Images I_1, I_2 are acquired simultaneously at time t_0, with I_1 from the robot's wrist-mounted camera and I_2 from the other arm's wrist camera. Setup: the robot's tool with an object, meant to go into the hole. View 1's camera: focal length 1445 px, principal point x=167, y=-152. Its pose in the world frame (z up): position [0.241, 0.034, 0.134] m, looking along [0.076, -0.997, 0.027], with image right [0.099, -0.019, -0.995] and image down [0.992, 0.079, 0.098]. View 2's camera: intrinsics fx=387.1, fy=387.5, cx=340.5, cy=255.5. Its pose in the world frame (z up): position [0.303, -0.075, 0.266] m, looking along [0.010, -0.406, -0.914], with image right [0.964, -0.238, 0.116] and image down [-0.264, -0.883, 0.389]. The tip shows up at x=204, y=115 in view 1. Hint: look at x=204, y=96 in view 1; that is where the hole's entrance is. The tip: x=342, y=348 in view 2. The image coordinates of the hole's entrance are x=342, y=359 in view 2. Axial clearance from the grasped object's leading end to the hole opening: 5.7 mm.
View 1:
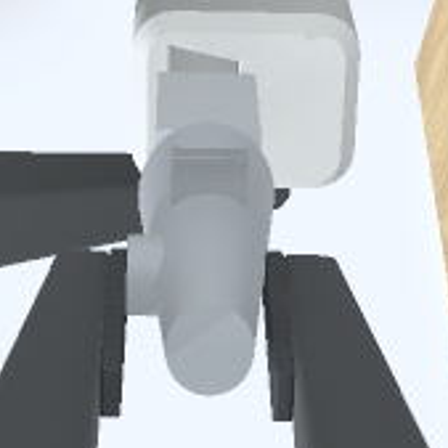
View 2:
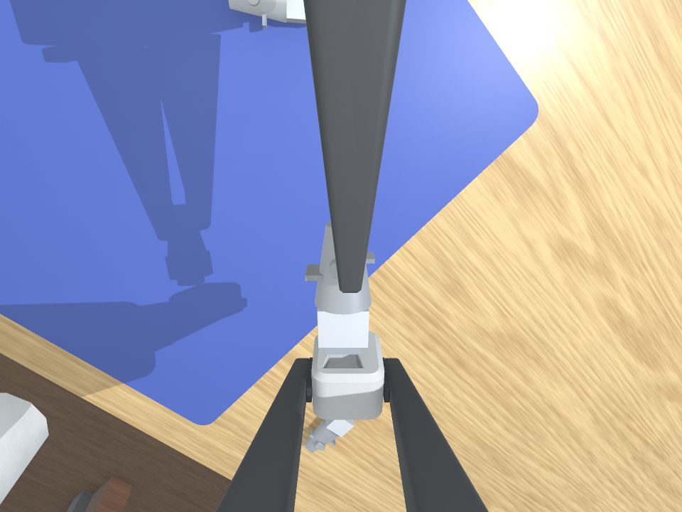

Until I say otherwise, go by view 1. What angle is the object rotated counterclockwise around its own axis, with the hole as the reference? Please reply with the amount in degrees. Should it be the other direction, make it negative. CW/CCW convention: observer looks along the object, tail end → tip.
0
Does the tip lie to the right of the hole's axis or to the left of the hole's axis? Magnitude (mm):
0.0 mm
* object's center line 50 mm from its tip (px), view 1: x=209, y=334
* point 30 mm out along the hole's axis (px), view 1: x=206, y=207
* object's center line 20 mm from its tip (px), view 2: x=343, y=305
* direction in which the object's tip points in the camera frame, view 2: [0.00, 0.91, 0.41]
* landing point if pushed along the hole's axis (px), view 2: x=342, y=359
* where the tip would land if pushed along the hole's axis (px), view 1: x=204, y=96
